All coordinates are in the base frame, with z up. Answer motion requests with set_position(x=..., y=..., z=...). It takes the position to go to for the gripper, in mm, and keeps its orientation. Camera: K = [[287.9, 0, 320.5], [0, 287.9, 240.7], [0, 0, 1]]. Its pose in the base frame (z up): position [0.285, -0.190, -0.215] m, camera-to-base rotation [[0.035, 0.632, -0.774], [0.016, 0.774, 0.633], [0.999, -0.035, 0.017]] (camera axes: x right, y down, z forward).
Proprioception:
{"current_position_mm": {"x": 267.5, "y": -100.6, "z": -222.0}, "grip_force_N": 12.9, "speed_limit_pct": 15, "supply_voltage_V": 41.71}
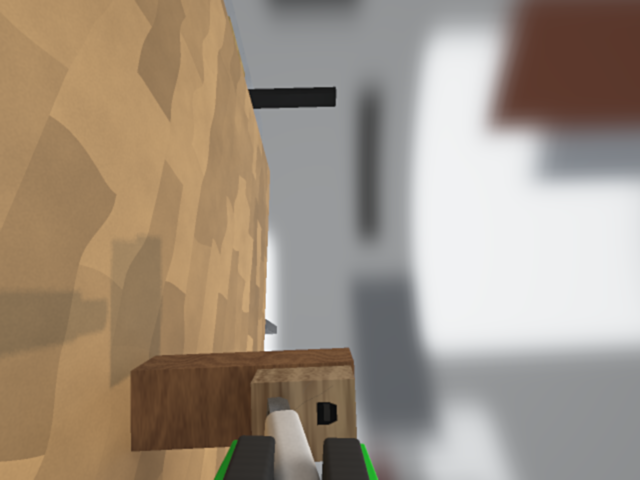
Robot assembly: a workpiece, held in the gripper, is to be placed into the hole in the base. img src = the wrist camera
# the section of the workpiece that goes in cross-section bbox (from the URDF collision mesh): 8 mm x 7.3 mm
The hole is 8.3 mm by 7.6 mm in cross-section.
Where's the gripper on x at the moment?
267.5
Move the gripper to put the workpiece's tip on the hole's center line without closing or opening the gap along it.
set_position(x=270.1, y=-97.7, z=-203.9)
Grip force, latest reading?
12.9 N
